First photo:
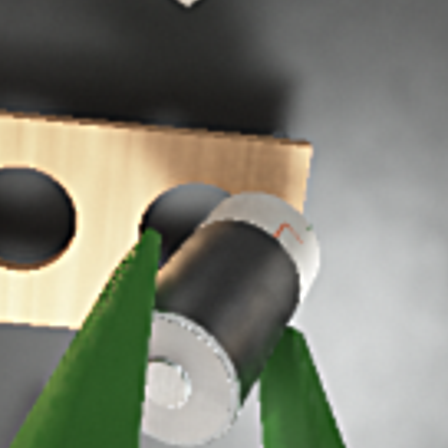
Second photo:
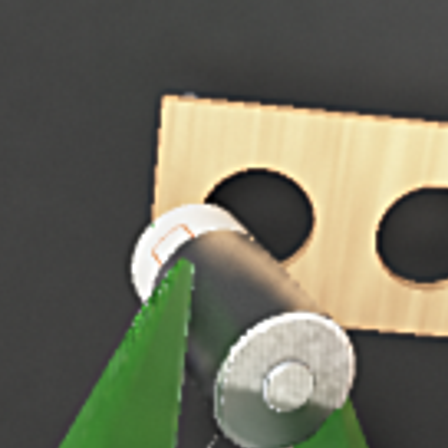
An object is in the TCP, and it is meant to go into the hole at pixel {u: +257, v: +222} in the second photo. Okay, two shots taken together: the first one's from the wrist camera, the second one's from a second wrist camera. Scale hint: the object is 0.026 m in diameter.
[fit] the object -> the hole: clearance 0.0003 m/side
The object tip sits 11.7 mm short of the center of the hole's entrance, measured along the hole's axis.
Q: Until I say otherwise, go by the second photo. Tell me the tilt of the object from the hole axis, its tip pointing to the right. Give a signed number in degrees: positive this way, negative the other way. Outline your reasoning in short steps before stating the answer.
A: Tip at (190, 259)
50 mm back along its center line: (287, 384)
If it were straight, that would be at (173, 400)
The difference has a component of 112.9 px to the right
At about 6.06 px/mm, that's 112.9 / 6.06 = 18.6 mm
Its rear end leans asin(18.6 / 50) = 22° that way, so its tip points to the left
=> -22

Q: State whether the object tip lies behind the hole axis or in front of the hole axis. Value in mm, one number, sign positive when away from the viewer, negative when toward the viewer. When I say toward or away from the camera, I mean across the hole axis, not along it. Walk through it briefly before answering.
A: The second photo: tip at (190, 259), hole at (257, 222)
The first photo: tip at (262, 246), hole at (195, 235)
Let g be the gap along the axis, d the offset away from the second photo's camera, and s the offset to the right in the second photo
s ≈ -14.5 mm
In the second photo it looks 7.4 mm out along the axis: 0.41 g + 0.91 d + 0.08 s = 7.4
In the first photo it looks 1.9 mm out along the axis: 0.46 g - 0.89 d - 0.01 s = 1.9
Solving: g = 11.8 mm, d = 4.1 mm
=> 4.1

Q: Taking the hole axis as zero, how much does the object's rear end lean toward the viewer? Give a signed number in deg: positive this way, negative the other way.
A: 2

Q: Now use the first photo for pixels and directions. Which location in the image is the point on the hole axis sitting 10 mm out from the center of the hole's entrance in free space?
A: (194, 257)

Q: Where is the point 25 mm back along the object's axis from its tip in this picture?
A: (220, 305)

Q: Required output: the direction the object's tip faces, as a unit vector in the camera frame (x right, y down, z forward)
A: [0.36, -0.27, 0.89]

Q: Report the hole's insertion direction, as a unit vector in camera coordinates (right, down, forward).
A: [-0.01, -0.28, 0.96]

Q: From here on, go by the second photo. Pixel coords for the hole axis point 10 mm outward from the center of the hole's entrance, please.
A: (258, 241)

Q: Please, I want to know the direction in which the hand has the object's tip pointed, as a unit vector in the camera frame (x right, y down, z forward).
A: [-0.38, -0.25, 0.89]

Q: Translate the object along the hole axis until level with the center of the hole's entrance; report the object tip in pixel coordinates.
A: (193, 236)

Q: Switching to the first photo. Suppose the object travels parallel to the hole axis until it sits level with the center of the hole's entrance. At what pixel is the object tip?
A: (259, 222)
